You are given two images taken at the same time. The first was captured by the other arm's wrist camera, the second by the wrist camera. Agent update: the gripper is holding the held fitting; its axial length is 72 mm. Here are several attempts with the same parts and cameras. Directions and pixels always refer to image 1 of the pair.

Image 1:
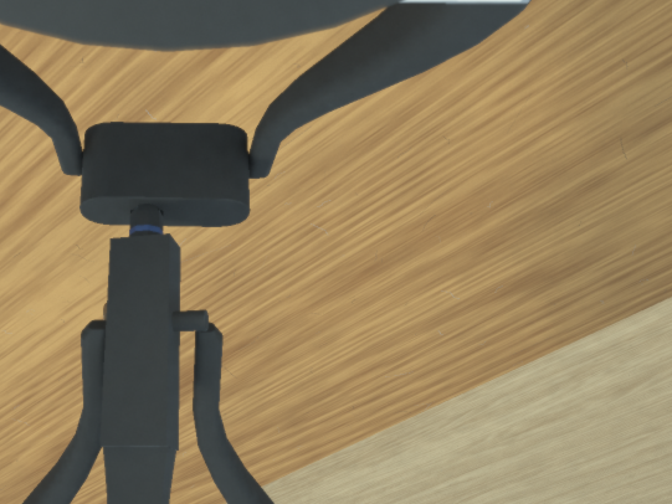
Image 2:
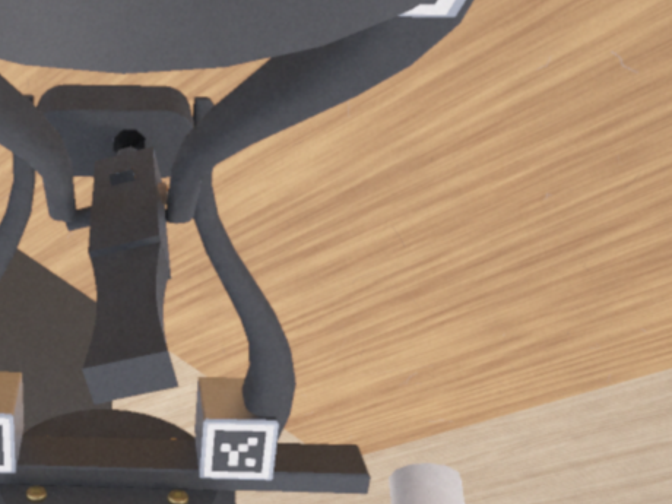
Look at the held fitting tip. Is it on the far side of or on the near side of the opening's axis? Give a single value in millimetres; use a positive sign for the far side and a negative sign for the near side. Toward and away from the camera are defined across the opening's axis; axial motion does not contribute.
-2.9
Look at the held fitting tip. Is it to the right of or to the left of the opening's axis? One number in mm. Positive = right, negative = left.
0.0
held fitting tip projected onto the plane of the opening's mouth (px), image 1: (146, 207)

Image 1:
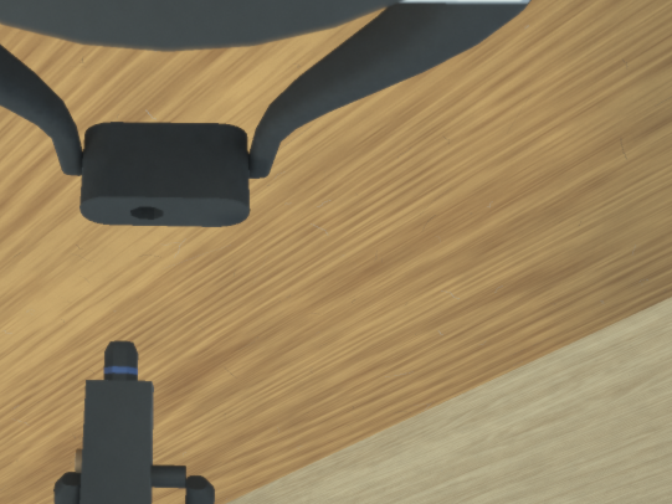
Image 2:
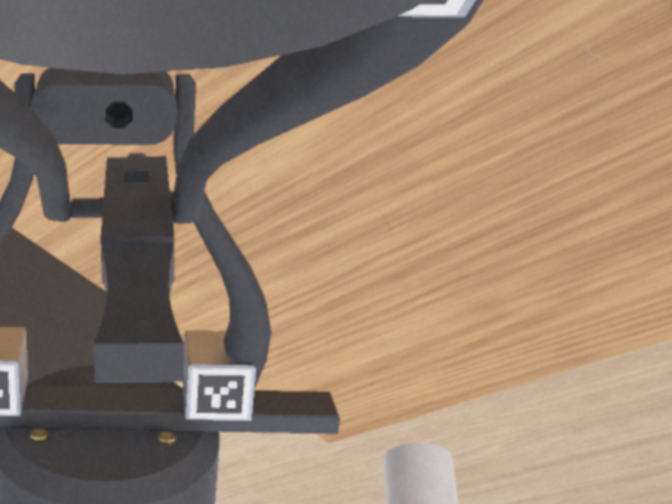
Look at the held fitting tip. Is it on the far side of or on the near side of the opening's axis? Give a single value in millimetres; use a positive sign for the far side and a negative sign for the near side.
-0.8
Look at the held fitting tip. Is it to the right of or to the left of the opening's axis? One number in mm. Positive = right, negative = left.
-3.9
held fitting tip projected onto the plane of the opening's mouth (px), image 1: (126, 210)

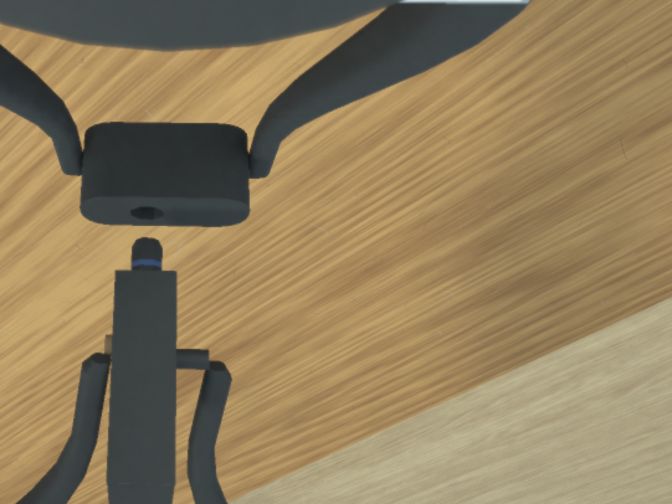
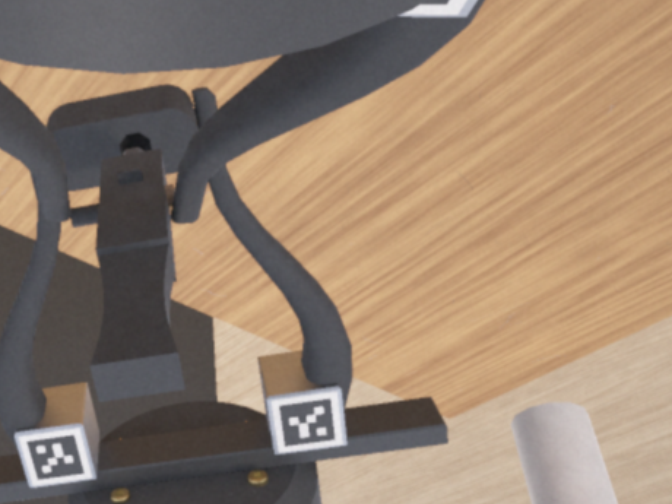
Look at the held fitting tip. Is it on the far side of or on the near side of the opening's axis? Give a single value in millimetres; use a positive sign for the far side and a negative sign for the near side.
0.0
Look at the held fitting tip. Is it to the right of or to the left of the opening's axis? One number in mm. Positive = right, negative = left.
0.2
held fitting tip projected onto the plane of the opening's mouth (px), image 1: (148, 213)
